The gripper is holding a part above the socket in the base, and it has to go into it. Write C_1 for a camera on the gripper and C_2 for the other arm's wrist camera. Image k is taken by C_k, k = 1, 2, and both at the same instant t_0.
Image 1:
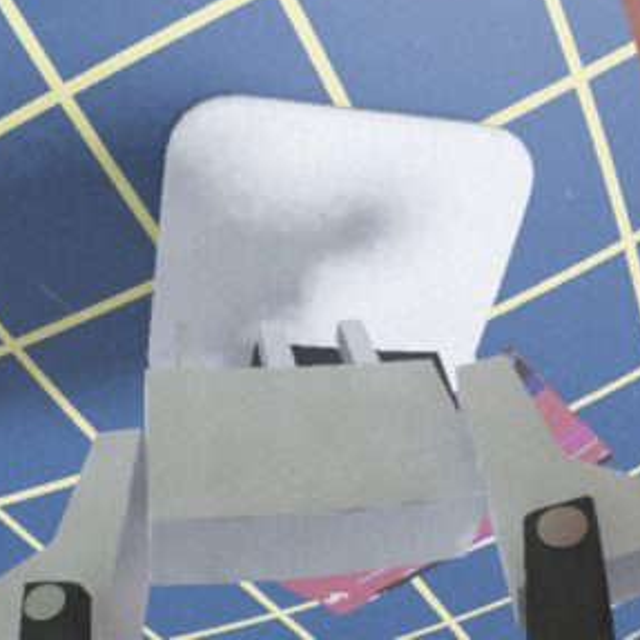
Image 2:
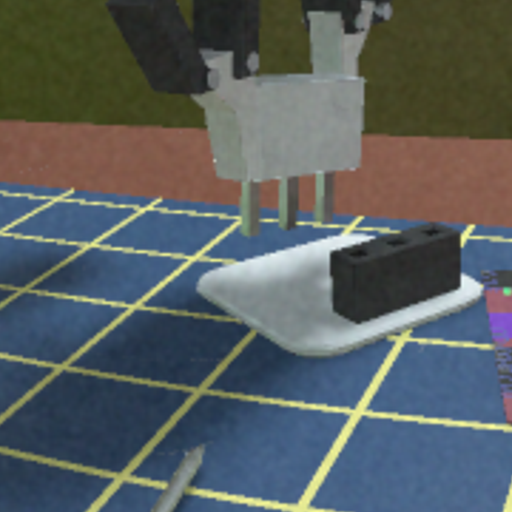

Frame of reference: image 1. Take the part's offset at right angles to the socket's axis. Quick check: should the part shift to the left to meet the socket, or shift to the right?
It should shift to the right.
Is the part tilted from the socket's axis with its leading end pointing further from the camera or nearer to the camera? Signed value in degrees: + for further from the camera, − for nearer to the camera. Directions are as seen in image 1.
-1
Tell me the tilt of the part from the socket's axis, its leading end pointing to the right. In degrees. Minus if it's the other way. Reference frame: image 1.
-5
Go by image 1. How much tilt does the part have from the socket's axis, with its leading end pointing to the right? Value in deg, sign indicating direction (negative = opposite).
-5
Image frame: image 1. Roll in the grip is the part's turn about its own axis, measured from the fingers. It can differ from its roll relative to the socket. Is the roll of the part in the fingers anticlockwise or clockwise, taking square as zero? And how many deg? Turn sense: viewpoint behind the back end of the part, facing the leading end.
Clockwise, 21 degrees
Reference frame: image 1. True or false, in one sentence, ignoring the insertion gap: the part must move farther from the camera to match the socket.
True, it must move farther from the camera.
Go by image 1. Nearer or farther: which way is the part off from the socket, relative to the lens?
Nearer
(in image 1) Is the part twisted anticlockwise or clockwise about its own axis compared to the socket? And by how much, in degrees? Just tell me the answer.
Anticlockwise, 3 degrees
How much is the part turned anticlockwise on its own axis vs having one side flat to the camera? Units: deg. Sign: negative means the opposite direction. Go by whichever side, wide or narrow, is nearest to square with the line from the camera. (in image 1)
-16
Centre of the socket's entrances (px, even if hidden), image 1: (357, 431)
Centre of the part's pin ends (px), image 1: (269, 330)
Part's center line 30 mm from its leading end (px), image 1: (308, 485)
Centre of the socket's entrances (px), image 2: (396, 241)
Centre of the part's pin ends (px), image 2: (287, 227)
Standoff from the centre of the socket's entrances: 1.8 mm
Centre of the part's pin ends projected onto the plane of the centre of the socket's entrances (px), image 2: (288, 234)
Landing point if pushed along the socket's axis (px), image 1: (269, 323)
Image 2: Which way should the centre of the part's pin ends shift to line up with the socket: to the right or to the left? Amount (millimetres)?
Right, 28.1 mm
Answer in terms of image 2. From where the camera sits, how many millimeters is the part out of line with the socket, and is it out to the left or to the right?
28.1 mm, to the left
